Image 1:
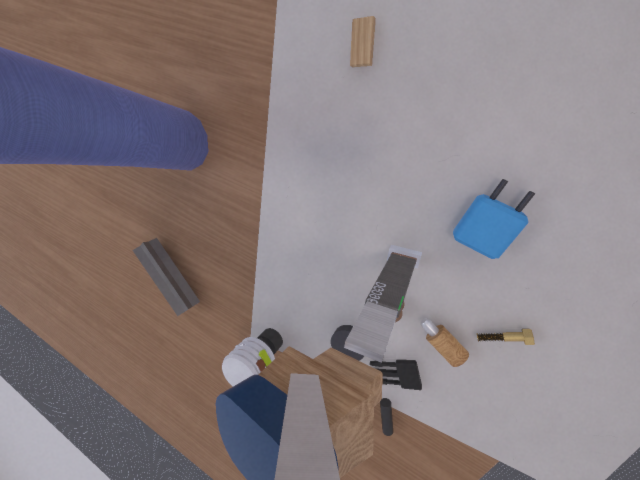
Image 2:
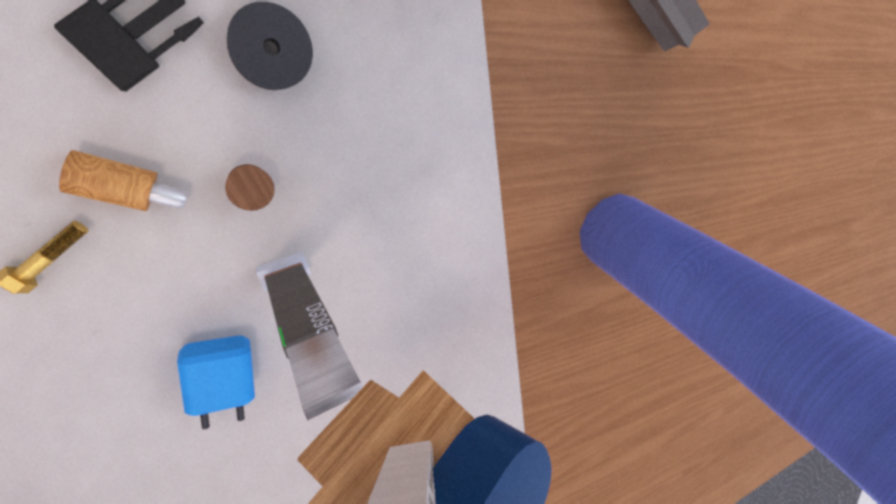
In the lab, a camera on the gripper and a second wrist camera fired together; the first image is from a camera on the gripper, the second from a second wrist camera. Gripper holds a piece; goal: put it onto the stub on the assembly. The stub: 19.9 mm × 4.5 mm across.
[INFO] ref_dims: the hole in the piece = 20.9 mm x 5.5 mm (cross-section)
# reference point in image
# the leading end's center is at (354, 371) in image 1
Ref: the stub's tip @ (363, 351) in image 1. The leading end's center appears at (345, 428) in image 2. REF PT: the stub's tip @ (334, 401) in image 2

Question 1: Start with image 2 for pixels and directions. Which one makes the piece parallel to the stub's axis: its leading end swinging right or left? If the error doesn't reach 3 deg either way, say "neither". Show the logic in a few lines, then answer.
Leading end at (345, 428)
10 mm back along its center line: (365, 444)
If it were straight, that would be at (354, 450)
The difference has a component of 12.5 px right
At about 3.77 px/mm, that's 12.5 / 3.77 = 3.3 mm
Its back end leans asin(3.3 / 10) = 19° that way, so its leading end points left
Answer: right

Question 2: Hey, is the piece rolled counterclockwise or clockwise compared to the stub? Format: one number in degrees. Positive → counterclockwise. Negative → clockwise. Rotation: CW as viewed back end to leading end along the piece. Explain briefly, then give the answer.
Across its leading end, its midline runs from (307, 470) to (379, 391)
Matched to the stub, that would run from (303, 464) to (382, 397)
So it's rolled about 13° counterclockwise
Answer: +13

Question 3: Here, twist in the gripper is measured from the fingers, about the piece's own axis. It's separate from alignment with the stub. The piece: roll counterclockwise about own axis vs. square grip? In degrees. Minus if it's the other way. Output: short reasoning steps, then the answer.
Across its leading end, its midline runs from (307, 470) to (379, 391)
Square in the fingers, that would run from (303, 463) to (382, 398)
So it's rolled about 13° counterclockwise
Answer: +13
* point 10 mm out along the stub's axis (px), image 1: (357, 365)
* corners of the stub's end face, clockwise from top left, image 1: (345, 341), (383, 355), (381, 362), (344, 347)
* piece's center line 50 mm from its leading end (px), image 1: (267, 443)
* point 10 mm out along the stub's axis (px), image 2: (342, 419)
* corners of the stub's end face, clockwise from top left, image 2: (302, 410), (361, 382), (364, 392), (307, 420)
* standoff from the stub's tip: 14.5 mm
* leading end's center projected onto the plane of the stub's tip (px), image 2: (334, 401)
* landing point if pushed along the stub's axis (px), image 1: (363, 351)

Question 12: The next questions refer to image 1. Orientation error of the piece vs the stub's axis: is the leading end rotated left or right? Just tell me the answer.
right
